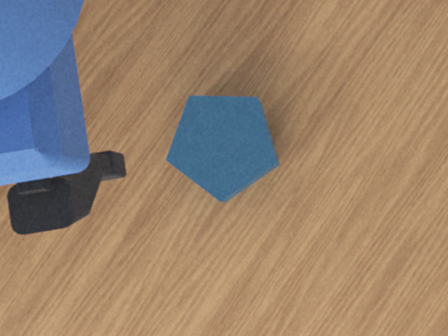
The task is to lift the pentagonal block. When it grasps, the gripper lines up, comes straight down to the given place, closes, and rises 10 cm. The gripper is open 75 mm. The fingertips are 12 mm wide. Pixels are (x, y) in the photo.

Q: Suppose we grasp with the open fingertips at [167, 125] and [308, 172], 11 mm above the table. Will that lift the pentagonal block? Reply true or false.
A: true
